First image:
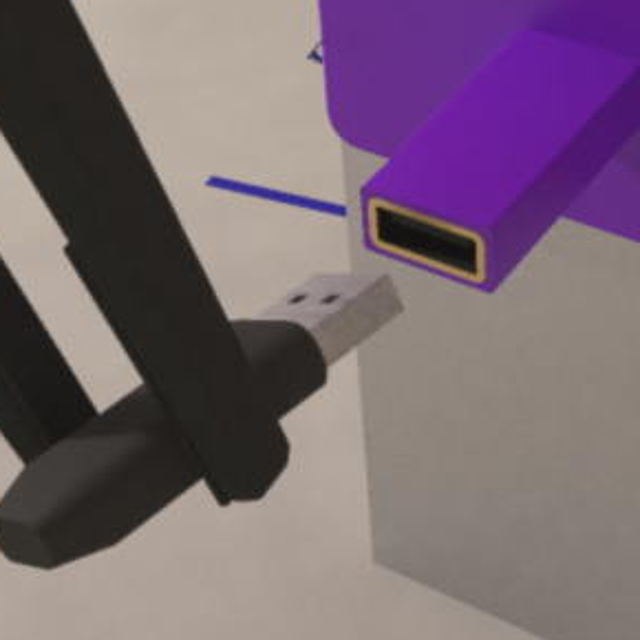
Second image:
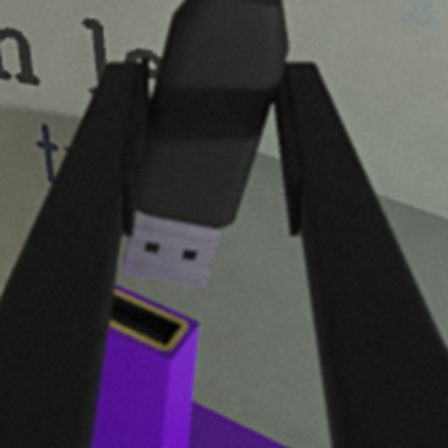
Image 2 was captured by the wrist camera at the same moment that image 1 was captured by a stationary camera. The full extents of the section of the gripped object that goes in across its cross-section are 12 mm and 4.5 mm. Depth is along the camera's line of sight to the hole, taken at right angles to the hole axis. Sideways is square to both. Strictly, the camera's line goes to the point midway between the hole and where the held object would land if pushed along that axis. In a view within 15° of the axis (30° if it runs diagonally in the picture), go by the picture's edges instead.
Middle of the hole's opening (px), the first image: (426, 240)
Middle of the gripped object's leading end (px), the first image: (360, 290)
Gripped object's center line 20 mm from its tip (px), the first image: (222, 392)
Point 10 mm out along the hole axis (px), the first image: (375, 293)
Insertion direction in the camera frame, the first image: [0.56, -0.49, 0.66]
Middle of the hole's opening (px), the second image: (137, 318)
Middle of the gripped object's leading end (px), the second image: (163, 270)
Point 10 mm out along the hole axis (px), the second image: (141, 261)
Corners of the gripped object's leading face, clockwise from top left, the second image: (123, 250), (204, 266), (204, 290), (119, 274)
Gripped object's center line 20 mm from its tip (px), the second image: (194, 158)
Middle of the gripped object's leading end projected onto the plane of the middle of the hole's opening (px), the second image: (159, 319)
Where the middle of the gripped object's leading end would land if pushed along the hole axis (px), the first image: (404, 244)
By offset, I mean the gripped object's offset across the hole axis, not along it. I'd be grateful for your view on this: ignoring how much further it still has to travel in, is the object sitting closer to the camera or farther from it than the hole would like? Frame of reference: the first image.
farther
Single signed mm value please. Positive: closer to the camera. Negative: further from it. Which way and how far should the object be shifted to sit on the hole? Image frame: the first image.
2.9
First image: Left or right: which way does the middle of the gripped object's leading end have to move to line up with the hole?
Right
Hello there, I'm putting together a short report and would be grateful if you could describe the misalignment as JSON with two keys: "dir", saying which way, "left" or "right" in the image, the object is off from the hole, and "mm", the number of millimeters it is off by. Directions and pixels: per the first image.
{"dir": "left", "mm": 1.3}
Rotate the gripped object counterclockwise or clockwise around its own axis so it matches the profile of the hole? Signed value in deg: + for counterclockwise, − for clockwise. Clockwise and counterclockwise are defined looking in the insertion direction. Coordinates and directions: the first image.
-28
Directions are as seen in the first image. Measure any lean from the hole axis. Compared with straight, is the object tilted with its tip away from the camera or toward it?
It's tilted with its tip toward the camera.
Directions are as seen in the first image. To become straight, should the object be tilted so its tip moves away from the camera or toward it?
It should be tilted so its tip moves away from the camera.
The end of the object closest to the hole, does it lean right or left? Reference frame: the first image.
It leans right.
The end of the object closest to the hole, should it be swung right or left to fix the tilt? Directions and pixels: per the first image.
It should be swung left.
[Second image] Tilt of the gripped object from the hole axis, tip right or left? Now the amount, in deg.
9° left
